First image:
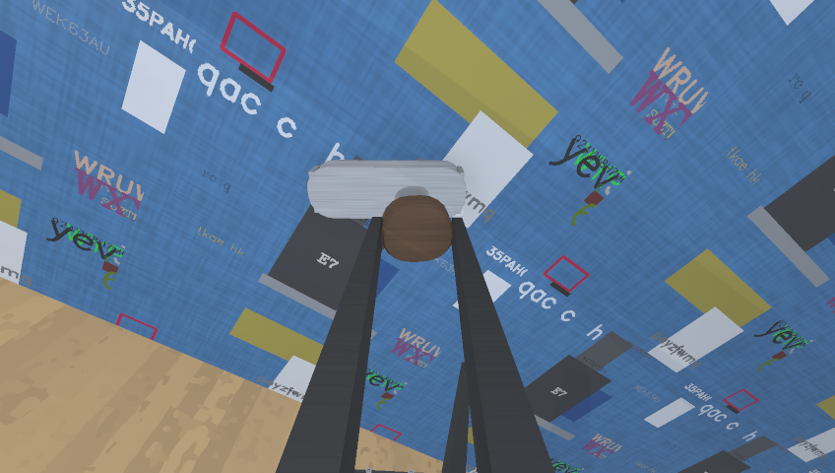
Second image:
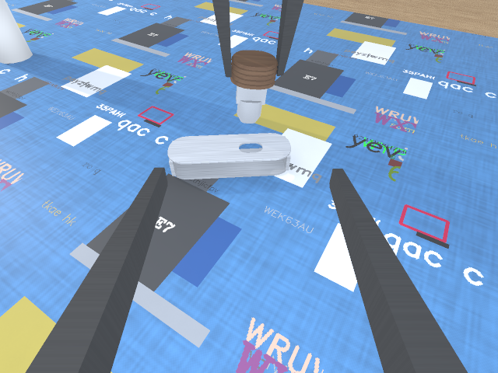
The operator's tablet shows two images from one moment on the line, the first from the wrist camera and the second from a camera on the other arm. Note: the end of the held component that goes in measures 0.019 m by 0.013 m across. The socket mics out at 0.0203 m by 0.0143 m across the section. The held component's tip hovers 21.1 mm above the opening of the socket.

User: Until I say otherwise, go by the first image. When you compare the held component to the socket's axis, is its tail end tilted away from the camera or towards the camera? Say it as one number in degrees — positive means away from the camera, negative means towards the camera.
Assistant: 1
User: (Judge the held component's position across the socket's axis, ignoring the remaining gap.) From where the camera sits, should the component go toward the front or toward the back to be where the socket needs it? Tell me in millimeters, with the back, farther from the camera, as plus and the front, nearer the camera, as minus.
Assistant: +9 mm
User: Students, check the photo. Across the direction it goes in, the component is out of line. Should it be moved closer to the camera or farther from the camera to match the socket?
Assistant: Farther
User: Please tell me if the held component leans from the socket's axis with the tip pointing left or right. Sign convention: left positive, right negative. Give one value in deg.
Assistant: 5
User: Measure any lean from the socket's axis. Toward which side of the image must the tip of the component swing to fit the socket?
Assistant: Right
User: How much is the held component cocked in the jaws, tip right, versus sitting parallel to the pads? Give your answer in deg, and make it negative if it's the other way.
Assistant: -5
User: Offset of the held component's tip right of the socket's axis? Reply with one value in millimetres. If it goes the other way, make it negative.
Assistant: -2
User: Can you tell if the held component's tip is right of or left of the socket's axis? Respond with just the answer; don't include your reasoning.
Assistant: Left
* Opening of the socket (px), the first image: (414, 196)
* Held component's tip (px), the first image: (410, 195)
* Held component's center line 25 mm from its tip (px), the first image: (413, 213)
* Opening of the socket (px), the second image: (250, 147)
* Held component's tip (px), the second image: (248, 120)
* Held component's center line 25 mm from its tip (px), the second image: (251, 92)
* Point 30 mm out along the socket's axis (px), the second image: (251, 116)
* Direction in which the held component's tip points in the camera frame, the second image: [-0.10, 0.67, 0.74]
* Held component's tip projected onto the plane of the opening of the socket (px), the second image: (247, 140)
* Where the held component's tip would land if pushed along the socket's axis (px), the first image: (411, 183)
